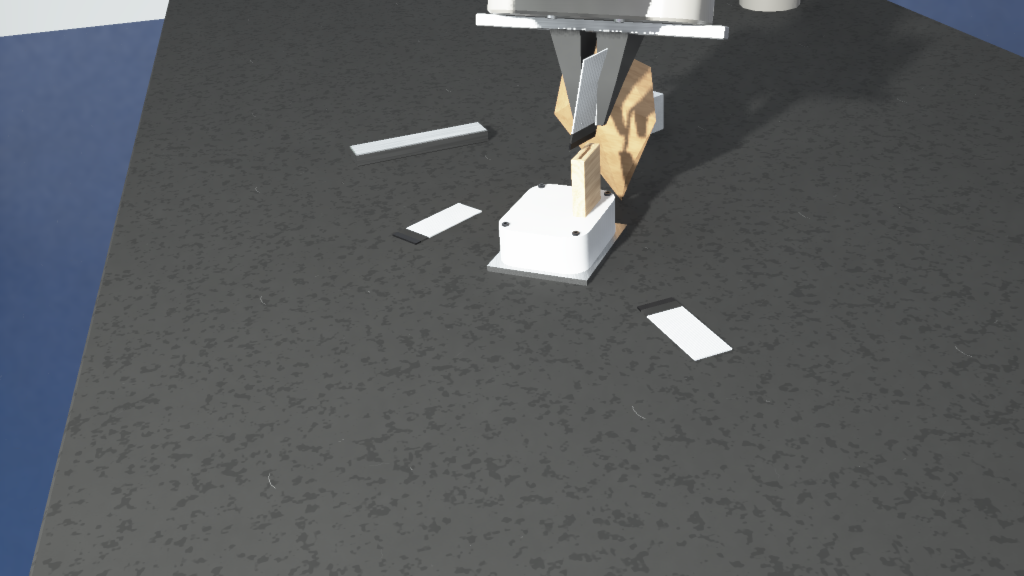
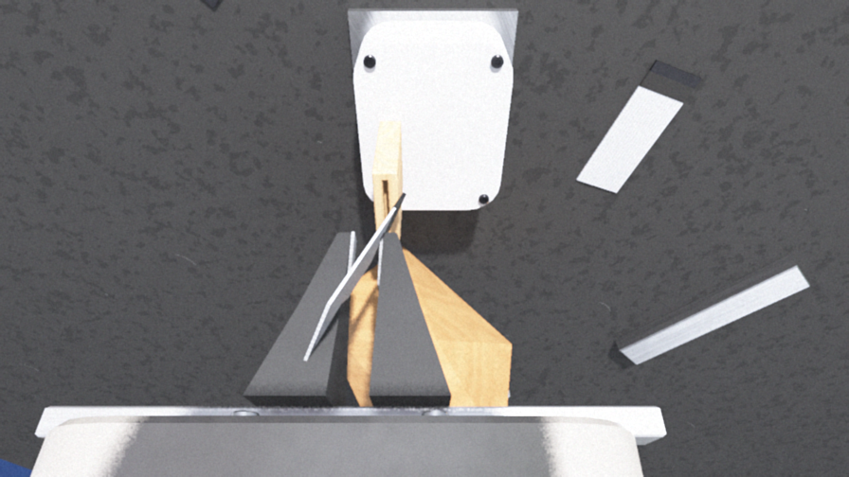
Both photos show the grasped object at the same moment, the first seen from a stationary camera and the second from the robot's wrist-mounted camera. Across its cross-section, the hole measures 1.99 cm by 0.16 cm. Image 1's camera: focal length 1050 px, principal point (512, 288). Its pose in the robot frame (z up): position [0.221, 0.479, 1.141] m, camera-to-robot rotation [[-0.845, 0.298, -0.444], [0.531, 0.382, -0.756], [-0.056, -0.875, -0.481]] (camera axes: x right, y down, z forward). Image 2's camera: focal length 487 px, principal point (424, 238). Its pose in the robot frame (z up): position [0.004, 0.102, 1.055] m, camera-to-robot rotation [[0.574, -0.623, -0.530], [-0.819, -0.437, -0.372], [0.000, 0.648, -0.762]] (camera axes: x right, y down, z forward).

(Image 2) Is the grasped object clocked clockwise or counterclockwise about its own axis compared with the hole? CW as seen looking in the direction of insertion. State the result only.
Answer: clockwise

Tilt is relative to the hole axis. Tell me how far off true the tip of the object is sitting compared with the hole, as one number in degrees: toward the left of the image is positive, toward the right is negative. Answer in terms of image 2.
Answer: -15°

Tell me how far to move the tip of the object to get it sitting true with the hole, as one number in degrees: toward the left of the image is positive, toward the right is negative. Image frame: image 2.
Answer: 15°

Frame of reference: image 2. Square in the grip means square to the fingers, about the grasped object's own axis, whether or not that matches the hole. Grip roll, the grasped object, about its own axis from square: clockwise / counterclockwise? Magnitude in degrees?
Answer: 24° clockwise

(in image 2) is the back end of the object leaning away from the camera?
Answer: no

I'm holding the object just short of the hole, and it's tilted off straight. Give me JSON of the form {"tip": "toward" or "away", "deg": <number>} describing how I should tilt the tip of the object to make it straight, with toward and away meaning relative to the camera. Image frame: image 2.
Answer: {"tip": "toward", "deg": 10}
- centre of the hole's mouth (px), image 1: (585, 151)
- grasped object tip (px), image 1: (582, 142)
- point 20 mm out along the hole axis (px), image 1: (584, 114)
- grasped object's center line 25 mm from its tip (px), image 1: (589, 102)
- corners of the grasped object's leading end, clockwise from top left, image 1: (568, 149), (593, 135), (595, 136), (570, 150)
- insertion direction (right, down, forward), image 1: [0.06, 0.87, 0.48]
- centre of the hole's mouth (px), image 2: (386, 208)
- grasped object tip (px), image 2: (392, 219)
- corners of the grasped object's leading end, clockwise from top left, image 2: (403, 192), (406, 193), (382, 245), (379, 243)
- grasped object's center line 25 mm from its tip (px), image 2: (363, 263)
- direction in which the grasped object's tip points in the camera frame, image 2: [0.24, -0.47, 0.85]
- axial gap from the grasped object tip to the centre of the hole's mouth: 4.4 mm
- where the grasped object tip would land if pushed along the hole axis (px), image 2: (393, 210)
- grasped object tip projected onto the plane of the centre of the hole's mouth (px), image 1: (582, 150)

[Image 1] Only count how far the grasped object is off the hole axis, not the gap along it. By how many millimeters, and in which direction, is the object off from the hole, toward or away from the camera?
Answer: 1.2 mm away from the camera
